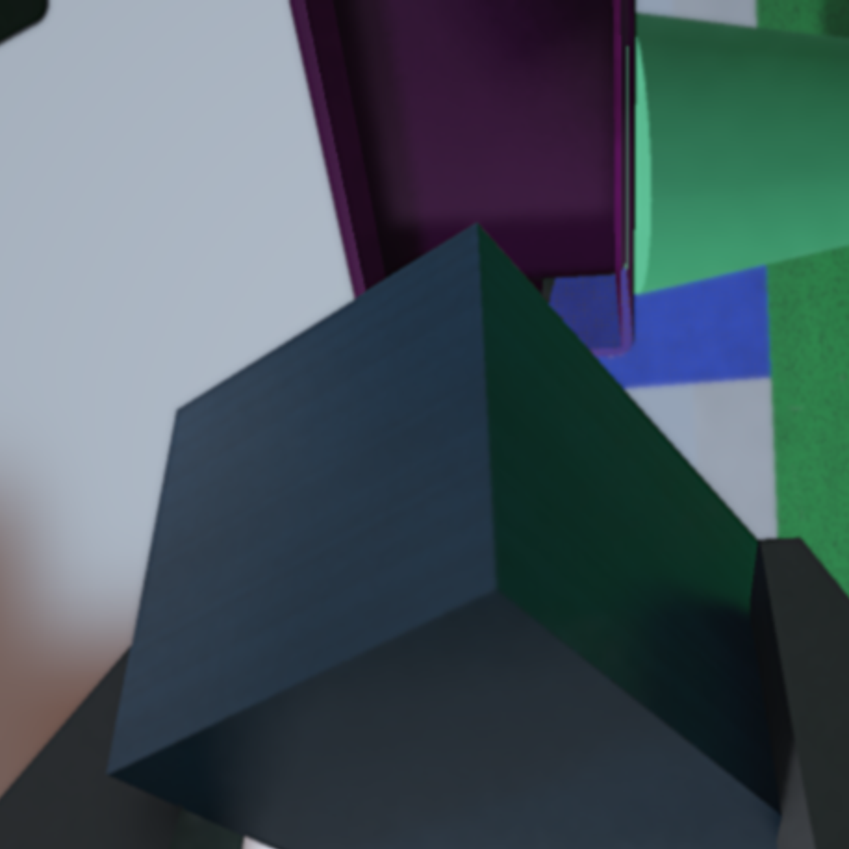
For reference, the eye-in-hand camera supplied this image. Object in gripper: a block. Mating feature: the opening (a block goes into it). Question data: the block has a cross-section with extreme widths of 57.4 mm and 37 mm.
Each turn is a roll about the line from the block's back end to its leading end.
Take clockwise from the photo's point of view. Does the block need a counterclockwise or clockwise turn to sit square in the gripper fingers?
clockwise

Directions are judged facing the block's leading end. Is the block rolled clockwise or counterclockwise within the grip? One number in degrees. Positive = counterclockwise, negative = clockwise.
-31

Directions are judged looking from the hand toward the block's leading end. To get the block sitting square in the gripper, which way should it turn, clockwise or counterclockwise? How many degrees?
31° clockwise
